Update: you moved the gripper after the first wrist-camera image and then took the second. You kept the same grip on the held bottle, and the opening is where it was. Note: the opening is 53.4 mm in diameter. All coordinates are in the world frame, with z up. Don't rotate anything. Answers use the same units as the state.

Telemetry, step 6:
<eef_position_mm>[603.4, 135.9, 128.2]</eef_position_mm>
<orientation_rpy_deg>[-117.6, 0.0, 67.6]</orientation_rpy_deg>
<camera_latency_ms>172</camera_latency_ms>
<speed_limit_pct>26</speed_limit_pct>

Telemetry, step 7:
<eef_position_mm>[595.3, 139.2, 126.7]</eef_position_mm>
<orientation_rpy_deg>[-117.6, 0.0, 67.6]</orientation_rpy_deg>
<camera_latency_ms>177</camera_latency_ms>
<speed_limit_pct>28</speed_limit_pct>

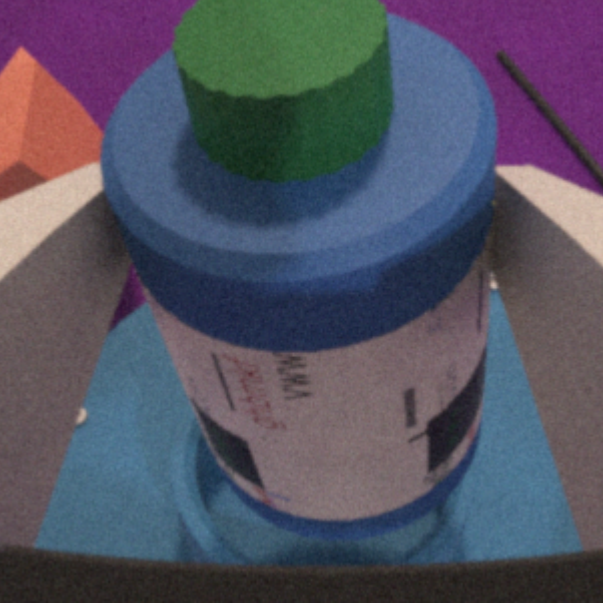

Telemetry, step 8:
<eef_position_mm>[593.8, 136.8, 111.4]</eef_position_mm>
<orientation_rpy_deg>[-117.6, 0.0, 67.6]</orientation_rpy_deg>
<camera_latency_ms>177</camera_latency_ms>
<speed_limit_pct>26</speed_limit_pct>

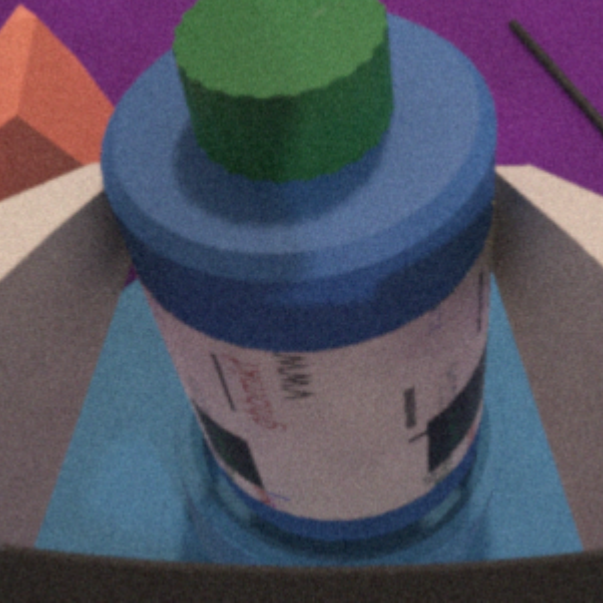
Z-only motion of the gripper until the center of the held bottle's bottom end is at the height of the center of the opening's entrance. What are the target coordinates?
[593.8, 136.8, 99.1]
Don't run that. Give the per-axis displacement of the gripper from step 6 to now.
[-9.6, 0.9, -16.8]
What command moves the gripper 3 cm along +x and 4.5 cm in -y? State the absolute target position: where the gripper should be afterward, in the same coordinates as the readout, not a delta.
[623.8, 91.8, 111.4]
